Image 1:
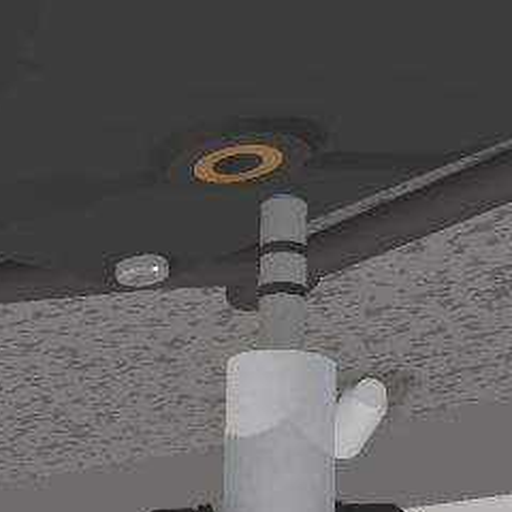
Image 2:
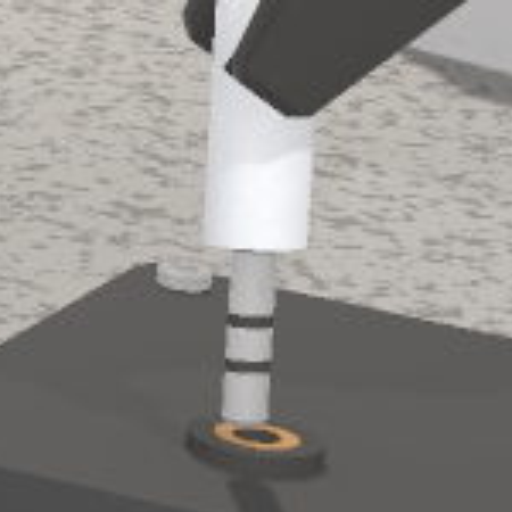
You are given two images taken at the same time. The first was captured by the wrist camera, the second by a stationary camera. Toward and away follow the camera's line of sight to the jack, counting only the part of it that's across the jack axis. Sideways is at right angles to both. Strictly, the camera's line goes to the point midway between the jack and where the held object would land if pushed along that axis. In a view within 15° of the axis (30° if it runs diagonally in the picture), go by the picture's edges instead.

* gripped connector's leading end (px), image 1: [284, 199]
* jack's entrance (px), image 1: [237, 163]
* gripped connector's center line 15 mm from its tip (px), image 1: [280, 376]
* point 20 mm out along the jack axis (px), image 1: [274, 402]
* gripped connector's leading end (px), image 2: [244, 424]
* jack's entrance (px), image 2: [256, 436]
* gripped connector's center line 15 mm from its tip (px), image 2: [255, 231]
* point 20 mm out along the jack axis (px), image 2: [295, 188]
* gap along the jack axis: 2.1 mm
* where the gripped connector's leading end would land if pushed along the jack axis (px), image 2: [240, 450]
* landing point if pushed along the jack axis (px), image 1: [280, 175]
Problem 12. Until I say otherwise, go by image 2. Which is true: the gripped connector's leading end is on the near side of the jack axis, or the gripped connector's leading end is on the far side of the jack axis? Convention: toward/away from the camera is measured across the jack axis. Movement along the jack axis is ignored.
near side
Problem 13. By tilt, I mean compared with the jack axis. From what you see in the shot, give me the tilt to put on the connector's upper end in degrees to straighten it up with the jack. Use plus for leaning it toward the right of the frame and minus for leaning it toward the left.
5°
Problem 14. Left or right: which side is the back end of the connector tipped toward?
Left
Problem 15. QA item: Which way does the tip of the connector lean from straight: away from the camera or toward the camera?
The tip leans 7° toward the camera.
